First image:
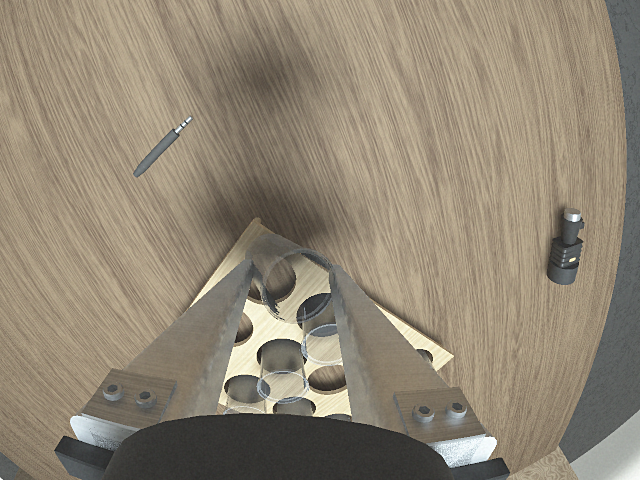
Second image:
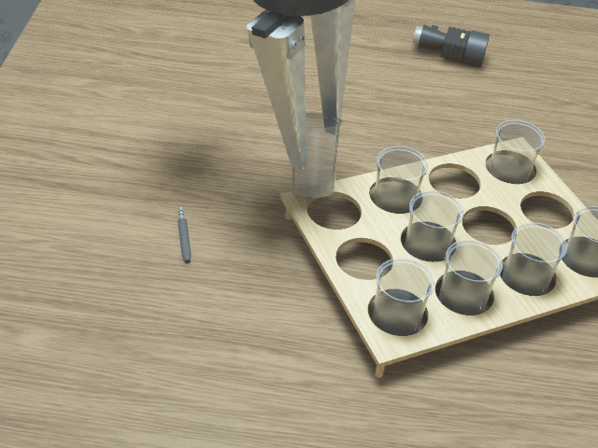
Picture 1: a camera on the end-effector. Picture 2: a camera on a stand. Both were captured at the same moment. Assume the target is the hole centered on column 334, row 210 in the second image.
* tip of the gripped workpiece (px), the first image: [269, 258]
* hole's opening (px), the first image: [265, 280]
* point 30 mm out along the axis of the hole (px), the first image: [264, 307]
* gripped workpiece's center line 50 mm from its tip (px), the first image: [298, 285]
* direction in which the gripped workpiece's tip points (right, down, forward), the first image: [-0.37, -0.20, 0.91]
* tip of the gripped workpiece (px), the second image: [312, 189]
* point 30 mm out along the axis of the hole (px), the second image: [338, 179]
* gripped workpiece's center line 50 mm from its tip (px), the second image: [316, 123]
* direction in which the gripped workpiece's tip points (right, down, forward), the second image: [-0.04, 0.92, 0.40]
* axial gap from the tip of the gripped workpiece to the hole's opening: 7 mm
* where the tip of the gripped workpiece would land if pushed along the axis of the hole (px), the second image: [312, 197]
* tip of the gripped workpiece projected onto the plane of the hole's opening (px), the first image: [269, 252]

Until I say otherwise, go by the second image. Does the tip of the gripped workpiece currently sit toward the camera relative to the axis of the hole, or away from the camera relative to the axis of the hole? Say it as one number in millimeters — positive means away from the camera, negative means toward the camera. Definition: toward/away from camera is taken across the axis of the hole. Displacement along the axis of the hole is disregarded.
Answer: 11

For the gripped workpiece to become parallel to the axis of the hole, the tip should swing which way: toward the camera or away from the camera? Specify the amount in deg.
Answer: away, 20.5 deg

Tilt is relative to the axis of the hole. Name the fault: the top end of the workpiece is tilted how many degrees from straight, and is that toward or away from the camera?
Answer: 20.5 degrees away from the camera

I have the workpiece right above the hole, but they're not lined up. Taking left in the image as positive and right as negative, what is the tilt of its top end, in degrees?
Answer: 3.7°

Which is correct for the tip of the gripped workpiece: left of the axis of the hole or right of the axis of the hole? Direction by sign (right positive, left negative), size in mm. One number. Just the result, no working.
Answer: -17
